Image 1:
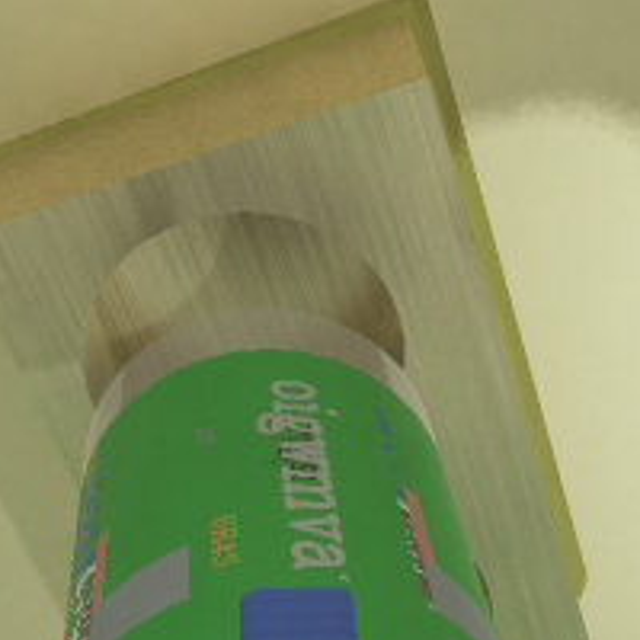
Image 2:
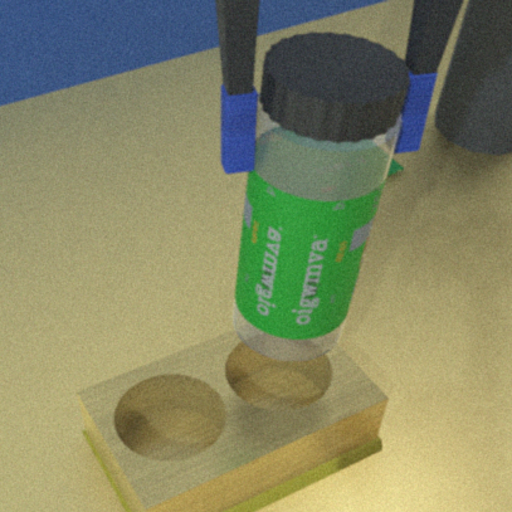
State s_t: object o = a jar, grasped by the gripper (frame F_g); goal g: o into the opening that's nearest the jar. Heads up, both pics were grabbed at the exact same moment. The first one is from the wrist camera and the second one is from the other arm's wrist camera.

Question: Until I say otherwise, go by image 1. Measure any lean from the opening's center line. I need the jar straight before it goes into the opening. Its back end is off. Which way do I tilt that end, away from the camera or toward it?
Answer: Away from the camera.
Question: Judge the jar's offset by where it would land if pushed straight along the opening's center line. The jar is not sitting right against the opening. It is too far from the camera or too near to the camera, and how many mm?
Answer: Too near to the camera, by 1.1 mm.
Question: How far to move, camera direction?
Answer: 1.1 mm away from the camera.
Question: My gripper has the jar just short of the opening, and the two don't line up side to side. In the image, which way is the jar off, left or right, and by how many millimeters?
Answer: Right, 1.6 mm
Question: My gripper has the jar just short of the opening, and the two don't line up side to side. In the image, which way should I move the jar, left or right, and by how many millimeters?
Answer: Left, 1.6 mm
